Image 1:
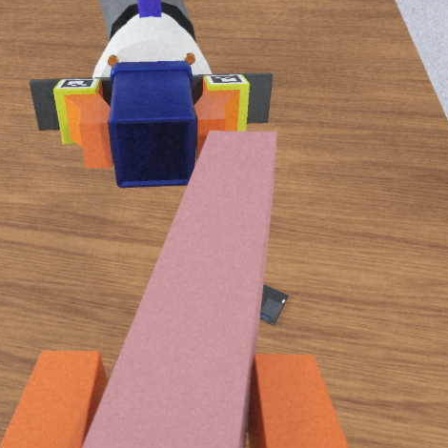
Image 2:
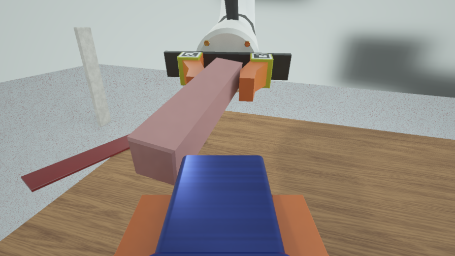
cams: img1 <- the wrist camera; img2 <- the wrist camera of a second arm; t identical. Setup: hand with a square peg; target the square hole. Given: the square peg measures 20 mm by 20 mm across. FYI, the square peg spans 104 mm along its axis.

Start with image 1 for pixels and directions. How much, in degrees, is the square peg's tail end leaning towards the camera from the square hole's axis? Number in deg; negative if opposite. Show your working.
If it were straight, the square peg would be seen about 38° from end-on
It's seen about 31° from end-on
Its tail end leans 38 - 31 = 7° towards the camera, so its tip points away from the camera
Answer: +7

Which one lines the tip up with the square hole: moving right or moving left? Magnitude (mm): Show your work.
Tip at [242, 158], square hole at [154, 155]
Gap along the axis ≈ 7.9 mm
Pushed straight in, it lands at [238, 144]
Its miss has a component of 85.3 px right
Scale that way ≈ 3.04 px/mm
Offset = 85.3 / 3.04 = 28.1 mm
Answer: 28.1 mm left

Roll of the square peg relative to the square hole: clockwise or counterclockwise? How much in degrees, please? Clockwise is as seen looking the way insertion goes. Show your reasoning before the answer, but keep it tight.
Across its tip, its midline runs from [214, 158] to [272, 159]
Matched to the square hole, that would run from [214, 155] to [271, 162]
So it's rolled about 6° counterclockwise
Answer: 6° counterclockwise

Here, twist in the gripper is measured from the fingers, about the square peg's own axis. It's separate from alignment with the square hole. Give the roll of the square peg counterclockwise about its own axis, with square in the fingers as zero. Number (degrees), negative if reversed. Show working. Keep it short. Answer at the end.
Across its tip, its midline runs from [214, 158] to [272, 159]
Square in the fingers, that would run from [214, 155] to [271, 162]
So it's rolled about 5° counterclockwise
Answer: +5

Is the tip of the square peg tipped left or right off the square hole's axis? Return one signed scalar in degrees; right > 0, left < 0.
+16
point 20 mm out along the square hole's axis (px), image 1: [155, 195]
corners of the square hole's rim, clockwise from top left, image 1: [115, 126], [189, 124], [188, 181], [123, 183]
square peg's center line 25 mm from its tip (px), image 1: [231, 205]
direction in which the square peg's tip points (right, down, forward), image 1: [0.24, -0.62, 0.75]
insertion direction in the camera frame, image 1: [-0.06, -0.70, 0.71]
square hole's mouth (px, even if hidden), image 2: [223, 184]
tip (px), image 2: [152, 164]
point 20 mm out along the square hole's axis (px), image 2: [223, 152]
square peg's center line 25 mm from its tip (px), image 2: [181, 128]
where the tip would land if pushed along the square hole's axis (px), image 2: [145, 178]
